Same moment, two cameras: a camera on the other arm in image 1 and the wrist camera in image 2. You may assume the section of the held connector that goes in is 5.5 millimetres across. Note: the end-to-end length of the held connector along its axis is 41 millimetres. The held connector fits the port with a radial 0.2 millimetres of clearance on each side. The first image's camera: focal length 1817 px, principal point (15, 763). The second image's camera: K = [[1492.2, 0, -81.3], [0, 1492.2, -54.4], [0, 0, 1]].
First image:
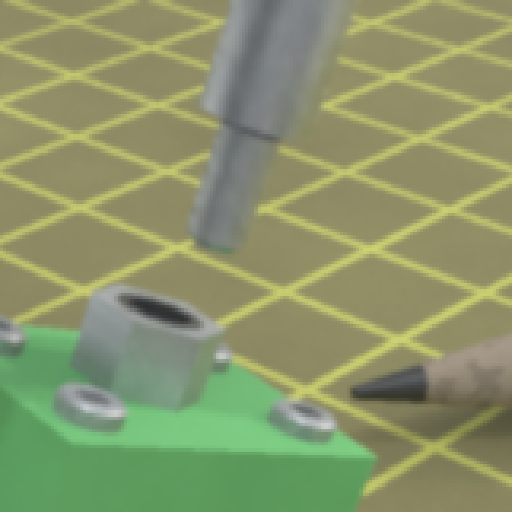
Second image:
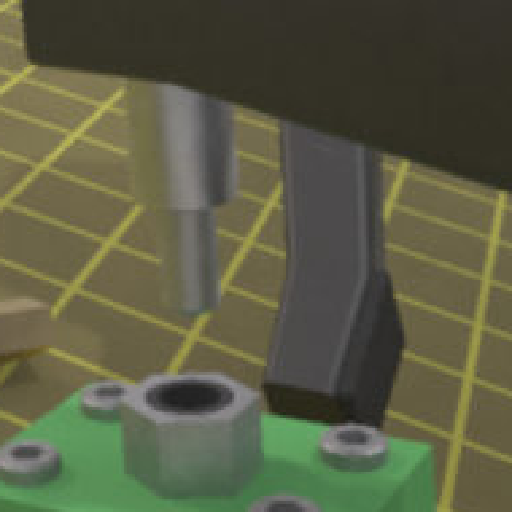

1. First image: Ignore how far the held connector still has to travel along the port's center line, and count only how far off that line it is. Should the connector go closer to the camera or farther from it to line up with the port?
Farther
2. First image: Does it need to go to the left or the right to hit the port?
left
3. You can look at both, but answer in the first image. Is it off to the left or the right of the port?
right
